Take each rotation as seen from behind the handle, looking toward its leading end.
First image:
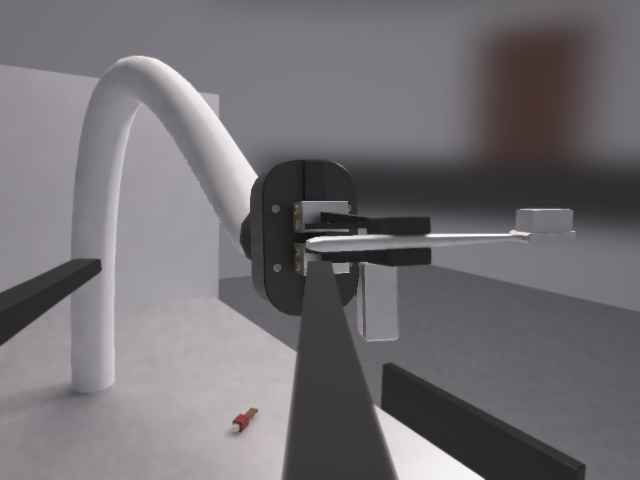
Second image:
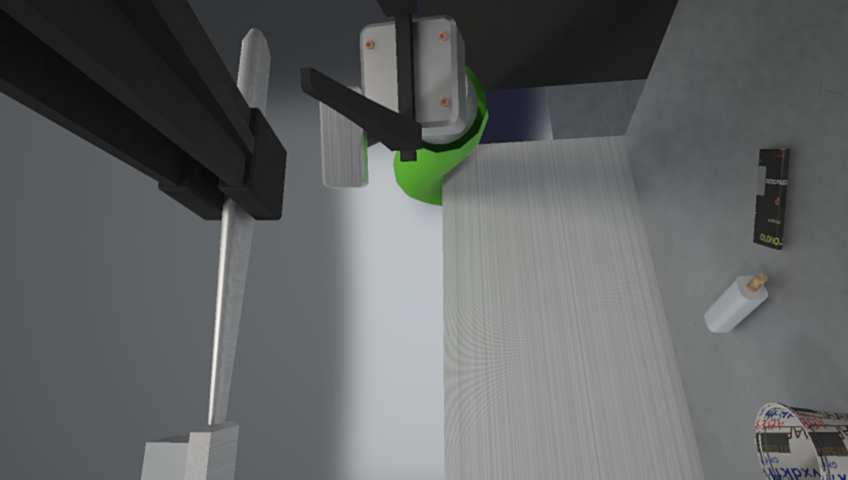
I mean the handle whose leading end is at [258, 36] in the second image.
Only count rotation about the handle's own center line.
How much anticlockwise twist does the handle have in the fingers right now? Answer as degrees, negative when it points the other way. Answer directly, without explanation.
5

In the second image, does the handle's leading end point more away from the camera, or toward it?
Away
